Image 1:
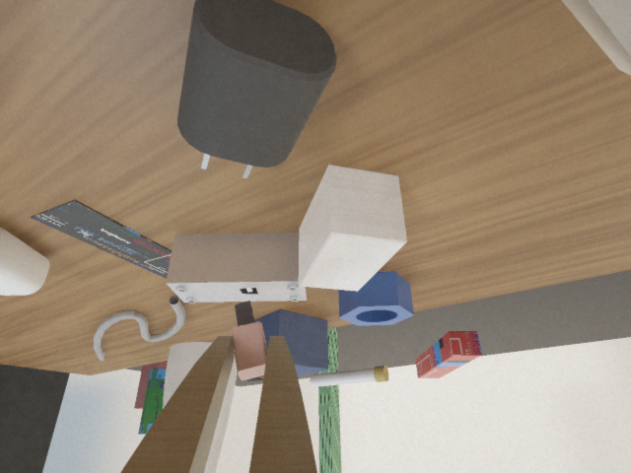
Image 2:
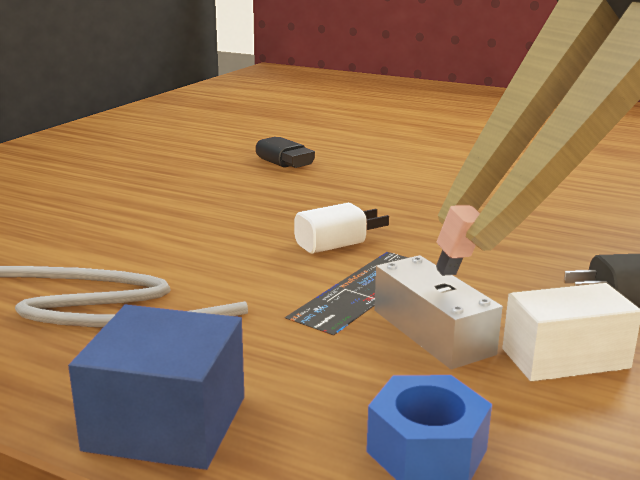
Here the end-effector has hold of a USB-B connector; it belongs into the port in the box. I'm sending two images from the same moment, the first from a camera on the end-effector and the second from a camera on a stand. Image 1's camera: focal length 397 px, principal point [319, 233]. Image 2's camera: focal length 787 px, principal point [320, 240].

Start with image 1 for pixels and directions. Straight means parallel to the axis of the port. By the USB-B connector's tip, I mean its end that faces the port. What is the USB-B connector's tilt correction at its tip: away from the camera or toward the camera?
The tip needs 11° toward the camera.
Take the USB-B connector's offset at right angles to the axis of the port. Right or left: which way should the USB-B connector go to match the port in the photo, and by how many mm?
Right, 2.0 mm
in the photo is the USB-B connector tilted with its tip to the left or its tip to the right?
left
